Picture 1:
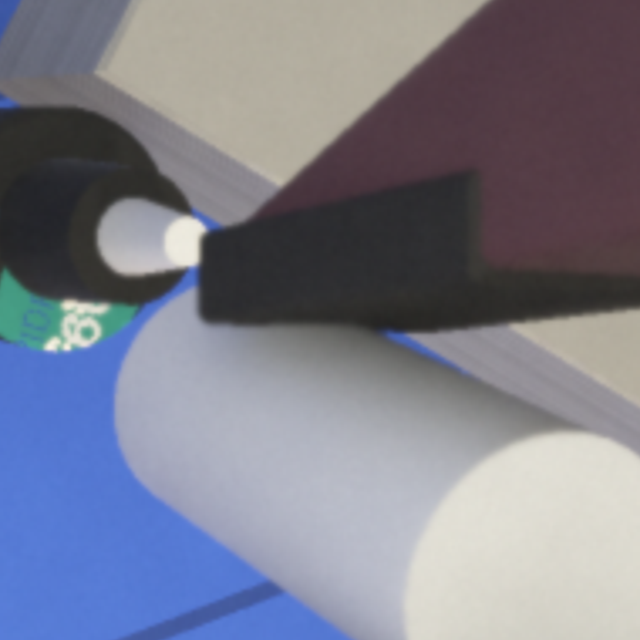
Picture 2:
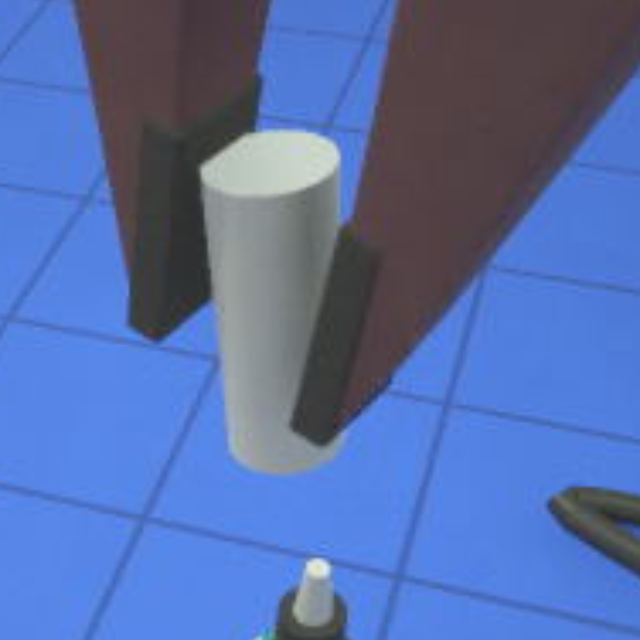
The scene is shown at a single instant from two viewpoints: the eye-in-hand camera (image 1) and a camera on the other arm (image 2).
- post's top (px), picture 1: (186, 242)
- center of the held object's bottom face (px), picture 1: (225, 396)
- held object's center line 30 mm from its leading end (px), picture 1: (481, 547)
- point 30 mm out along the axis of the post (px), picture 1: (418, 265)
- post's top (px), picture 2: (318, 568)
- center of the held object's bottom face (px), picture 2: (286, 439)
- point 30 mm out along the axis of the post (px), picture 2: (340, 389)
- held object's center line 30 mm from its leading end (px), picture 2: (272, 215)
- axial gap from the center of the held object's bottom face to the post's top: 15 mm
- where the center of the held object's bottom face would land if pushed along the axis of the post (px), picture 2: (279, 522)
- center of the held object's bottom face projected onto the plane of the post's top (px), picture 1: (126, 373)
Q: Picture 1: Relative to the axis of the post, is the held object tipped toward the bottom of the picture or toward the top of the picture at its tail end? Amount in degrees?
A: down, 8 degrees
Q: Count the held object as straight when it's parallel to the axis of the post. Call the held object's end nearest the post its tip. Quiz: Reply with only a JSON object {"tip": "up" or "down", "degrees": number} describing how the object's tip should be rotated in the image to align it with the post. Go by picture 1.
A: {"tip": "down", "degrees": 8}
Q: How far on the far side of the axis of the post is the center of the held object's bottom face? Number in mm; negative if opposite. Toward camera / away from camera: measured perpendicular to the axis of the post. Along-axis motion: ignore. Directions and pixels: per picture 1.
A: -3
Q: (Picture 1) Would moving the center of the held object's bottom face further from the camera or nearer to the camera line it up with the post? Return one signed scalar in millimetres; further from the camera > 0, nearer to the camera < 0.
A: 3
